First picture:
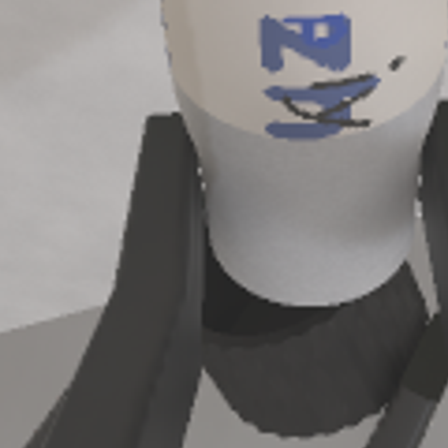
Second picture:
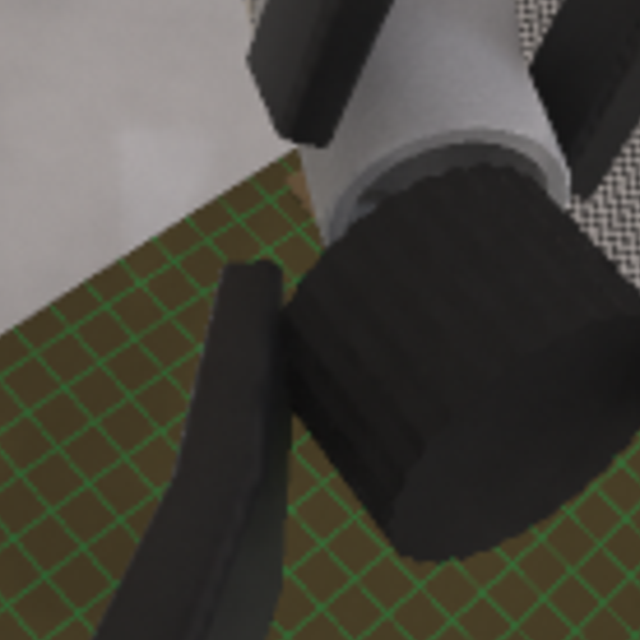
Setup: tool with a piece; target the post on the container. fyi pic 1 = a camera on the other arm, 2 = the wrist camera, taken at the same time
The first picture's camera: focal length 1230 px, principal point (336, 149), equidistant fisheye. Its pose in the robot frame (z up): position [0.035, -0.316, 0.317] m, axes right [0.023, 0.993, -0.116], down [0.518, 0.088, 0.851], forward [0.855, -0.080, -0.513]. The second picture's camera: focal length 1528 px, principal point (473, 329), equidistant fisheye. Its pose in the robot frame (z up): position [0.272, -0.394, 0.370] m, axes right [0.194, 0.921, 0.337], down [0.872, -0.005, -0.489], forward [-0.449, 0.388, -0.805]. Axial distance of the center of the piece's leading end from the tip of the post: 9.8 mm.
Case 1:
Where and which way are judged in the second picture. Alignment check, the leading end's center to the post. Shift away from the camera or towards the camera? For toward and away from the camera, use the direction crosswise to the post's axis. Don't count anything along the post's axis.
away
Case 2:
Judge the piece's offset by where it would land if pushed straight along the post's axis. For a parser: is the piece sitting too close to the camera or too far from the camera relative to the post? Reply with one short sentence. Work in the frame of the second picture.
It is too close to the camera.
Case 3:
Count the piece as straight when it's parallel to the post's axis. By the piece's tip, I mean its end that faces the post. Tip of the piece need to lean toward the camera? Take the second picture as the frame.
No
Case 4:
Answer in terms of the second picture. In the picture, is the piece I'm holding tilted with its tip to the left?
Yes
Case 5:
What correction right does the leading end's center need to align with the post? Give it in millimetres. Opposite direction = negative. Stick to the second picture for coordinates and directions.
6
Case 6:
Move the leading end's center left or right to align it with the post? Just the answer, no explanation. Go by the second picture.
right
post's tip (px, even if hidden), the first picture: (311, 223)
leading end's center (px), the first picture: (272, 253)
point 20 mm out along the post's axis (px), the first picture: (314, 305)
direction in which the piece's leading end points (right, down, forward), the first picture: [-0.32, -0.71, -0.63]
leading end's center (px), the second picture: (413, 294)
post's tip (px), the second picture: (449, 218)
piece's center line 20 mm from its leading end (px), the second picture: (524, 427)
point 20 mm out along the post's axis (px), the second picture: (496, 360)
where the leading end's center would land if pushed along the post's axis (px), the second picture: (393, 226)
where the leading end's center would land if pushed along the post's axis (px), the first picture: (269, 211)
